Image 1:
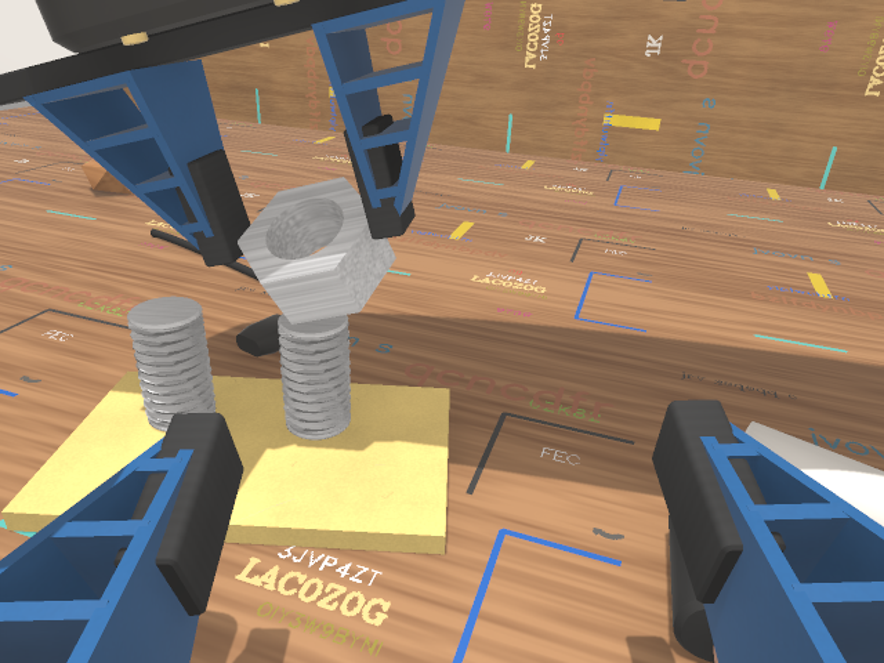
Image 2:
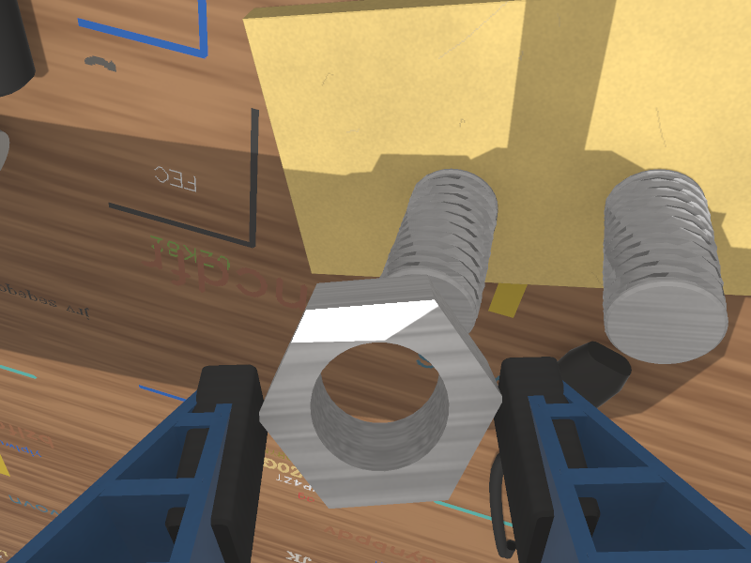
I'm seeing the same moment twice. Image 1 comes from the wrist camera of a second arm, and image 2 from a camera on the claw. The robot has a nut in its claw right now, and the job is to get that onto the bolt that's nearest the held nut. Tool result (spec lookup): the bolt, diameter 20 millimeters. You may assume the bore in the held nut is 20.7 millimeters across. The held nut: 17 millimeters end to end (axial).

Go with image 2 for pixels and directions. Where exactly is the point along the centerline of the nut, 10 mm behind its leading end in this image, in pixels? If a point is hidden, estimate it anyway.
(379, 390)

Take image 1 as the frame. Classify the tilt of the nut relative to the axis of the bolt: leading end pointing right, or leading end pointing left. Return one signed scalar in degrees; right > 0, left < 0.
21

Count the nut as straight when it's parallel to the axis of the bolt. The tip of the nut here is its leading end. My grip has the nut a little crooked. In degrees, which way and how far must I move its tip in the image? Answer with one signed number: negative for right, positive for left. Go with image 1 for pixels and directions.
21°

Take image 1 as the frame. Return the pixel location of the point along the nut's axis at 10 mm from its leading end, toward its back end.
(315, 246)

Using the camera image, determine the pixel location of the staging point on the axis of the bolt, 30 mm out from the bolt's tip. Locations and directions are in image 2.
(385, 444)

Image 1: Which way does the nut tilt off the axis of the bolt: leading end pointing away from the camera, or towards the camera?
Away

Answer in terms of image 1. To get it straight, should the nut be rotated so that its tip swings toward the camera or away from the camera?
Toward the camera

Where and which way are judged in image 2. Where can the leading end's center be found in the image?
(379, 367)

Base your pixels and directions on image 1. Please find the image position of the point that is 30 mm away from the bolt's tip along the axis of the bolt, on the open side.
(307, 213)

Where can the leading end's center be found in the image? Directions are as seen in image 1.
(330, 271)

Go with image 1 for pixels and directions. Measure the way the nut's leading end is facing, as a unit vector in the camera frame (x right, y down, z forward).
[0.25, 0.56, 0.79]

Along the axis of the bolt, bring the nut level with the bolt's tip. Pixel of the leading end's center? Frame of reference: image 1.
(332, 317)

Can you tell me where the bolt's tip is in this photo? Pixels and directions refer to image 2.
(424, 311)

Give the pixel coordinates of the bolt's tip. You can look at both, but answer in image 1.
(313, 318)

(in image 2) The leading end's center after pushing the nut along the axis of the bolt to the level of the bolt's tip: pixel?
(397, 313)
